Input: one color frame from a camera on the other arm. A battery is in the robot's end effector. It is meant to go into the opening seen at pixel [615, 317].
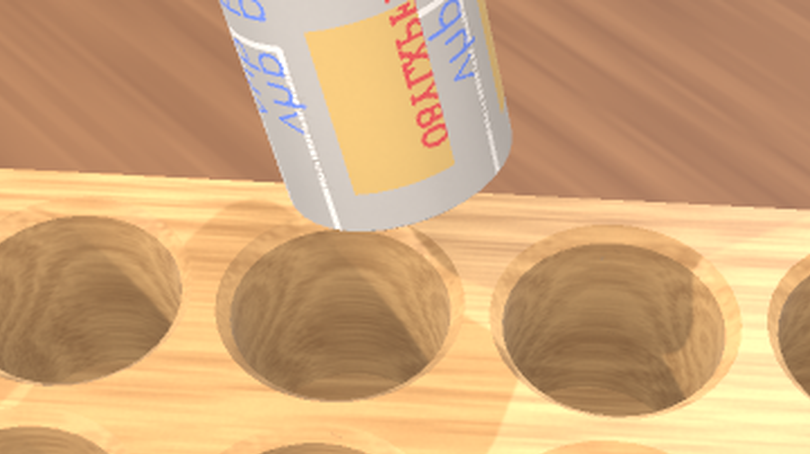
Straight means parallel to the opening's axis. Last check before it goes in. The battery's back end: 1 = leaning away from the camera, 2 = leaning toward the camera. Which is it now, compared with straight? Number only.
1
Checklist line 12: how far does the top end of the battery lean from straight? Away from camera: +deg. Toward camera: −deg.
10°
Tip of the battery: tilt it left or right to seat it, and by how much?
Left by 14°
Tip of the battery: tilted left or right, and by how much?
Right by 14°
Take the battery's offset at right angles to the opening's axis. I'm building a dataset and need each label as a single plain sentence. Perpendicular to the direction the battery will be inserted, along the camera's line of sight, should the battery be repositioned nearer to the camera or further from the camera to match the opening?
It should be repositioned nearer to the camera.
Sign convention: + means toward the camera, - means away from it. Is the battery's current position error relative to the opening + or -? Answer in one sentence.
The error is -.
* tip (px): (399, 161)
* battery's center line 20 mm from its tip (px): (362, 31)
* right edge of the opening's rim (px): (728, 324)
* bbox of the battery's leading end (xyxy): [289, 96, 512, 233]
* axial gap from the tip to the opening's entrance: 17 mm
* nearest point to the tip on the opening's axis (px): (630, 234)
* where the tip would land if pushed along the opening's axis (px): (401, 247)
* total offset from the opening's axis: 35 mm
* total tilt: 17 degrees
